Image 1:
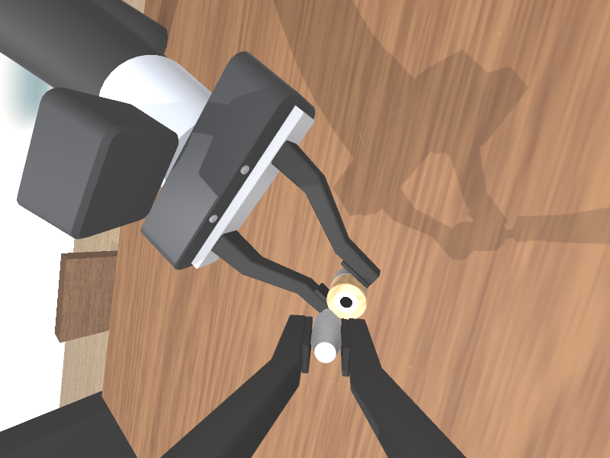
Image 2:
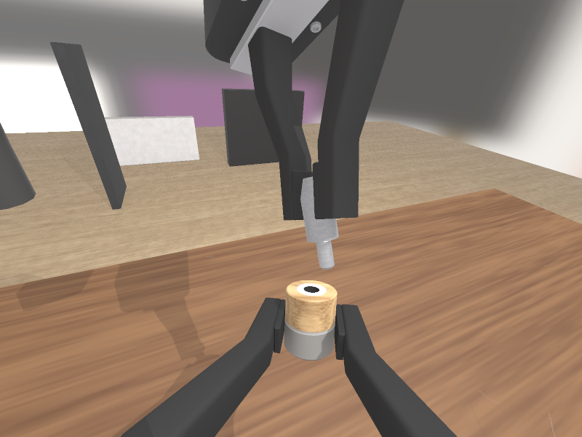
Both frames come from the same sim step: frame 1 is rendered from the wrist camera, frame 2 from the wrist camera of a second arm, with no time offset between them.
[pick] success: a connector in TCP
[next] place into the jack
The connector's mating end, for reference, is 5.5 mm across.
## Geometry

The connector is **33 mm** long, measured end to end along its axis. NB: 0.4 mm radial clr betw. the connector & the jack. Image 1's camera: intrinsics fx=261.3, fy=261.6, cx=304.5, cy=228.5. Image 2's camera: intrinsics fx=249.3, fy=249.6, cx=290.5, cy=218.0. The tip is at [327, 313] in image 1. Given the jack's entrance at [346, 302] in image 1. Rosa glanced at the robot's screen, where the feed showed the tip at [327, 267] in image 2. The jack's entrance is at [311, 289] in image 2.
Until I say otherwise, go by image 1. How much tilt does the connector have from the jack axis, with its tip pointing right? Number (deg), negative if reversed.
-6

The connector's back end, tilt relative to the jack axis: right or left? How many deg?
right, 6°

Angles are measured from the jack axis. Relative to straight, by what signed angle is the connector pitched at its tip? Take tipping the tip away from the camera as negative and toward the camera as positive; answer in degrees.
-10°

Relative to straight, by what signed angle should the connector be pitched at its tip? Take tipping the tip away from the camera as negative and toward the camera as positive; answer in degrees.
+10°

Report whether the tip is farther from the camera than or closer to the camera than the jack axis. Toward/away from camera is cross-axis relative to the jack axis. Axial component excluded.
farther

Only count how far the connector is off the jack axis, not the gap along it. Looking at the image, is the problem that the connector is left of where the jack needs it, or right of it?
It's left of it.

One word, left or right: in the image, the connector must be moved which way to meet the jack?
right
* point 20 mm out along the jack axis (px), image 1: [341, 325]
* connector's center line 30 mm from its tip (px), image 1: [325, 347]
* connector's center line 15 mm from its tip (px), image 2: [321, 227]
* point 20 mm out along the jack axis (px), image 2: [314, 239]
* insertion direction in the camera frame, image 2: [-0.04, 0.99, 0.13]
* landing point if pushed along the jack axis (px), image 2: [325, 296]
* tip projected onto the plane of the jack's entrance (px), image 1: [331, 302]

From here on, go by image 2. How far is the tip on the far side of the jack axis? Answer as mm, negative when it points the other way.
-5.1

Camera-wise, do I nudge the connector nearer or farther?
farther
